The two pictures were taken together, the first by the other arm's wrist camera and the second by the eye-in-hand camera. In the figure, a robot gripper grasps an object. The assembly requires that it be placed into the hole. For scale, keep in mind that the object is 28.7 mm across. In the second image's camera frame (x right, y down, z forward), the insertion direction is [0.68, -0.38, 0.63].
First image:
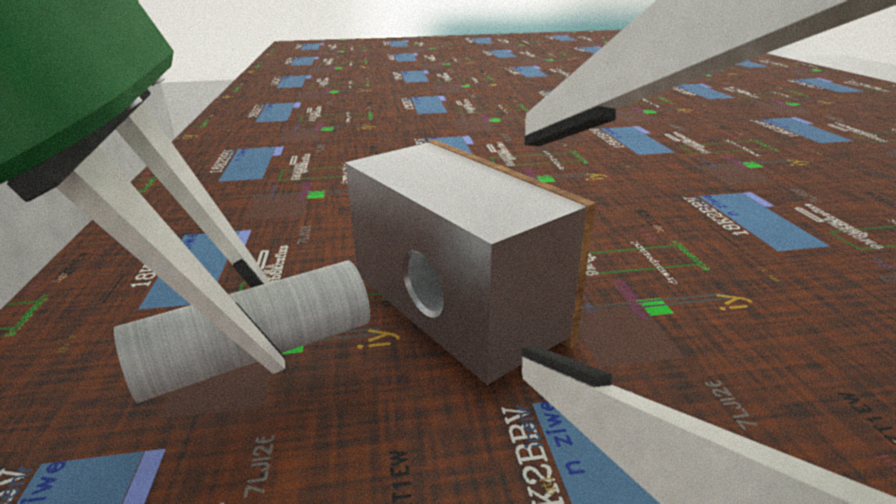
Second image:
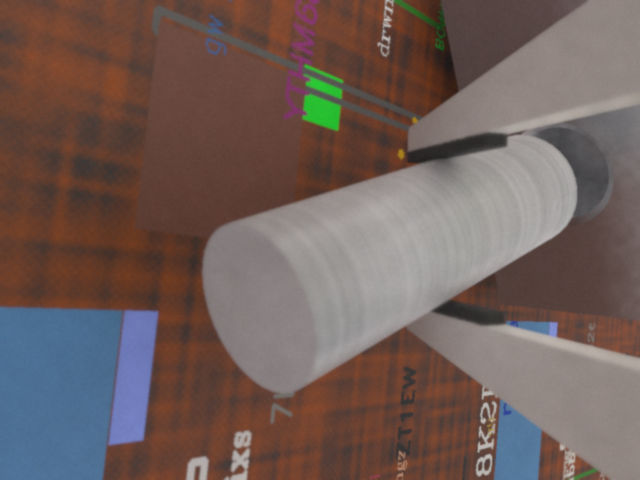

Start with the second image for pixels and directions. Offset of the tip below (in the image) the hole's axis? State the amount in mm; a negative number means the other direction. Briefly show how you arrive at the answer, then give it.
Tip at [521, 190], hole at [556, 176]
Gap along the axis ≈ 30.4 mm
Pushed straight in, it lands at [569, 156]
Its miss has a component of 22.9 px up in the image
Scale that way ≈ 3.17 px/mm
Offset = 22.9 / 3.17 = 7.2 mm
So: -7.2

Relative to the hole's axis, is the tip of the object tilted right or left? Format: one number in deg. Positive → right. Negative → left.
3

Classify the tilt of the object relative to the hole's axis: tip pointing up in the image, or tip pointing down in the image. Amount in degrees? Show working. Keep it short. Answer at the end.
Tip at [521, 190]
50 mm back along its center line: [403, 243]
If it were straight, that would be at [409, 269]
The difference has a component of 22.1 px up in the image
At about 4.12 px/mm, that's 22.1 / 4.12 = 5.4 mm
Its tail end leans asin(5.4 / 50) = 6° that way, so its tip points down in the image
So: 6° down

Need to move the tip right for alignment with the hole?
no

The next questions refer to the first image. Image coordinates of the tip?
[356, 292]

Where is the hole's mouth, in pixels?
[422, 284]

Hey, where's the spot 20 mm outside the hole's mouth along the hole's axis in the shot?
[384, 299]

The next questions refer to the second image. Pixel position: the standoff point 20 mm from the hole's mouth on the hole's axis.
[525, 198]

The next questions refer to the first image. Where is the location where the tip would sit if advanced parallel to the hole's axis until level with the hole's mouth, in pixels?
[414, 269]
